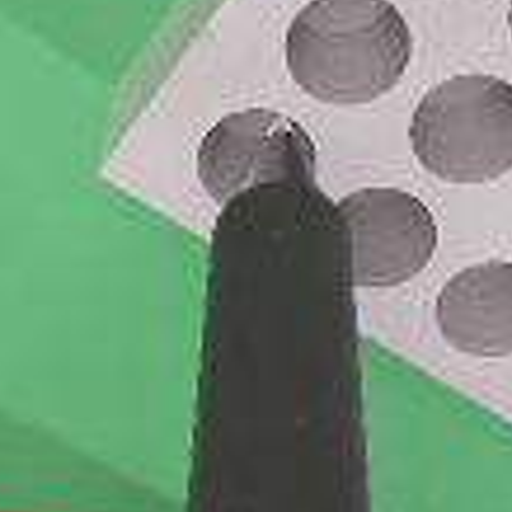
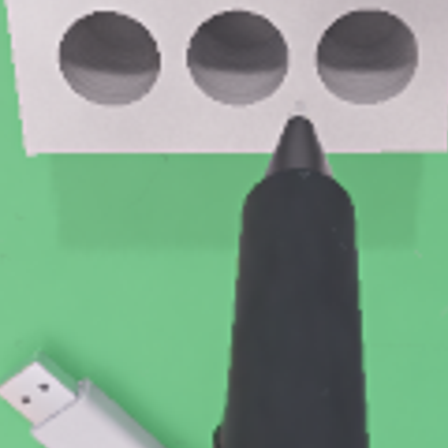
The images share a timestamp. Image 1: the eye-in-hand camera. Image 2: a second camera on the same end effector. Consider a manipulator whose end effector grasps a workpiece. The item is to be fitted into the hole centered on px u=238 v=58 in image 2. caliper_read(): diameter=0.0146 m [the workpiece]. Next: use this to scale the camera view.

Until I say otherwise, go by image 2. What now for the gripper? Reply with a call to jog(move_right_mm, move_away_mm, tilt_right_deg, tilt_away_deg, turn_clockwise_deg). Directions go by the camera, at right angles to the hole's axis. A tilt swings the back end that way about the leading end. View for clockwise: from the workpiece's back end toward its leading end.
jog(-9.5, -3.2, 1, -2, 0)
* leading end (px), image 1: (281, 119)
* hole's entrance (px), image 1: (347, 48)
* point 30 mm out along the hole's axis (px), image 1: (362, 158)
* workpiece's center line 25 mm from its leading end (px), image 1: (281, 214)
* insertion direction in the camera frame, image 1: [0.02, -0.50, 0.87]
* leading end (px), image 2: (299, 104)
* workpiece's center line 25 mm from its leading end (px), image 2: (298, 190)
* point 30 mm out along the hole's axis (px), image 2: (230, 148)
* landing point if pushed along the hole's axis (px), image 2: (298, 80)
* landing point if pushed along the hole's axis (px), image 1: (280, 89)
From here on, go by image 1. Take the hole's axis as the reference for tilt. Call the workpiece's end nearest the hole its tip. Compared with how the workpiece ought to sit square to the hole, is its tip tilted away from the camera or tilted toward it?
Away from the camera
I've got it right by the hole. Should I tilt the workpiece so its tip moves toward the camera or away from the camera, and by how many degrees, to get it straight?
Tip toward the camera, 2°
